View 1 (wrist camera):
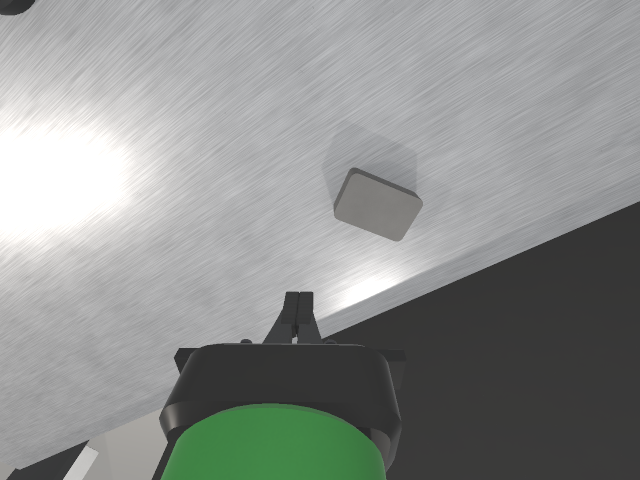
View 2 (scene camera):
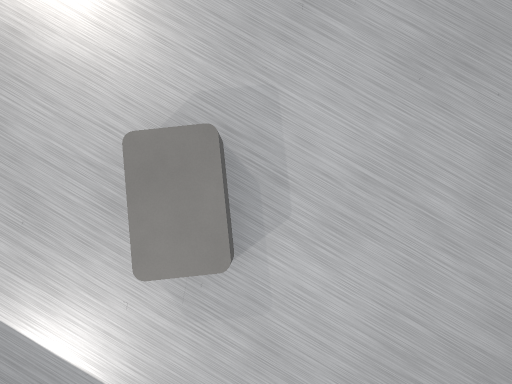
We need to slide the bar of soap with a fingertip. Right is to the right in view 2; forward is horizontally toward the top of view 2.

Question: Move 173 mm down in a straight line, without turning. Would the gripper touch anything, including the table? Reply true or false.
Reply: false
